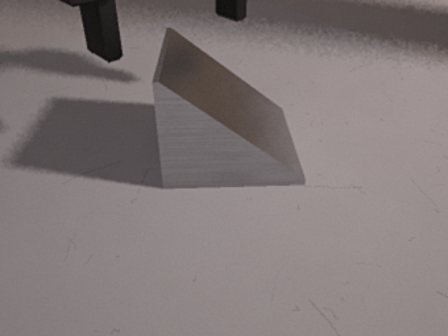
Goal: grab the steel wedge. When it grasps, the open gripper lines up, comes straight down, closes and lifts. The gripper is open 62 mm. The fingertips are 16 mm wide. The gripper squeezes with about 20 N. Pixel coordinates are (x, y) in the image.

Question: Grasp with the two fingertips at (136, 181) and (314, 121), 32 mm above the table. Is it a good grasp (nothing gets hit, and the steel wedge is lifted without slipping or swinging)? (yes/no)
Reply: no
